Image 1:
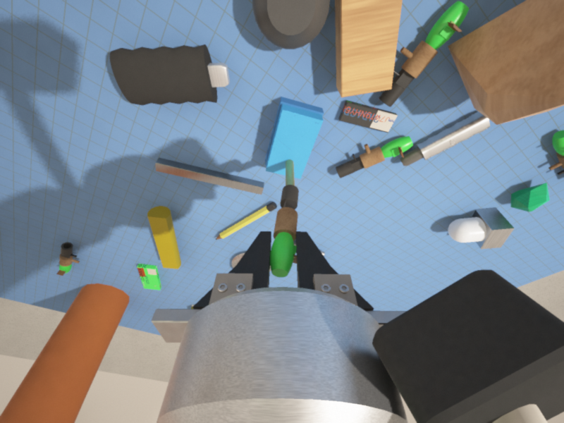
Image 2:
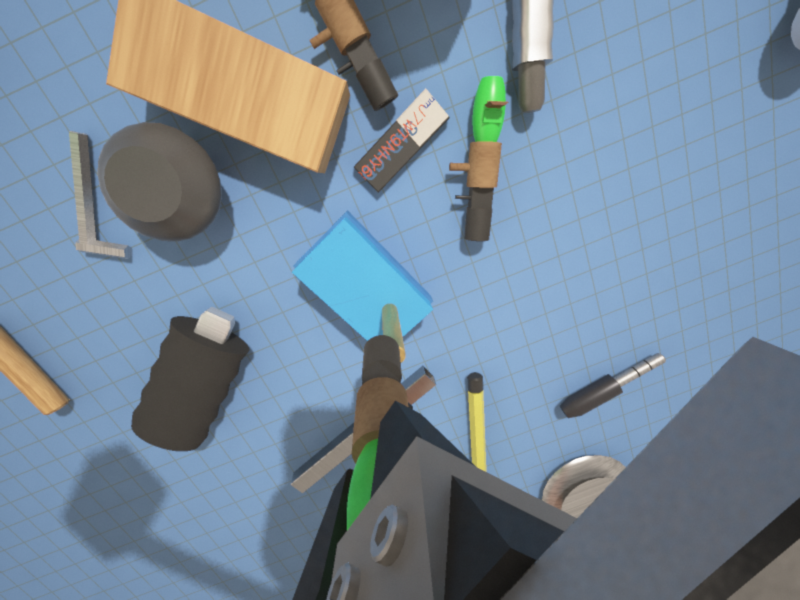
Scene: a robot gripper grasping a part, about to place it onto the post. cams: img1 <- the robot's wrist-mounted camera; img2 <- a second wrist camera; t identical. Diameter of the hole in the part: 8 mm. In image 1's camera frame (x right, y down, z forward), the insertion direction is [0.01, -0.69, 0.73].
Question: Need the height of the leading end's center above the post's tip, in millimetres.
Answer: 1 mm

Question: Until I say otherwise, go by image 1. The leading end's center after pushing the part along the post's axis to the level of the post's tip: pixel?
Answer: x=290, y=190

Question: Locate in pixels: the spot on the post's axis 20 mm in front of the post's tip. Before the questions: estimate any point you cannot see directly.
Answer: x=290, y=214

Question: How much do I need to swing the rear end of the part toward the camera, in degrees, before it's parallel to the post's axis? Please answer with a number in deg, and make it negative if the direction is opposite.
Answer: 2

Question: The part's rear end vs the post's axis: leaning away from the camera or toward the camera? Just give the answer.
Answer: away

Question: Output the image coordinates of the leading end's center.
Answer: x=290, y=190

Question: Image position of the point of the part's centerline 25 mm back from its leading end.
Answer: x=287, y=215

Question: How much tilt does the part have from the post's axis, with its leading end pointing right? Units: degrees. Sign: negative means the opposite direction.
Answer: 6

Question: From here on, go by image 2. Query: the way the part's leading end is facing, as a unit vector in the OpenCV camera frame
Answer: [-0.05, -0.42, 0.91]

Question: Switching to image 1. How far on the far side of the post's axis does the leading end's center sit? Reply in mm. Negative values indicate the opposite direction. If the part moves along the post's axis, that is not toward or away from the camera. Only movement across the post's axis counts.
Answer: -5

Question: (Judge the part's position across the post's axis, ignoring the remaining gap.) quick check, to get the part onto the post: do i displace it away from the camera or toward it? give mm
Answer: away from the camera, 5 mm

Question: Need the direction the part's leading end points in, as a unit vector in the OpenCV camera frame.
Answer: [0.11, -0.71, 0.70]

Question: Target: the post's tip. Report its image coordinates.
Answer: x=290, y=195

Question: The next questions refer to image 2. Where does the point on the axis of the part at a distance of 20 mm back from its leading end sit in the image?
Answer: x=381, y=387

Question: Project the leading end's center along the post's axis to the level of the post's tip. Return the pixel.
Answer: x=381, y=348

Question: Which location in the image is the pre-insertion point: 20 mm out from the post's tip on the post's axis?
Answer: x=399, y=388

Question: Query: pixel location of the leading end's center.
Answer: x=381, y=349

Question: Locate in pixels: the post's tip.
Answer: x=395, y=356

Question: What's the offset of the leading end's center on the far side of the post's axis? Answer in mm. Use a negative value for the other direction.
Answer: -3
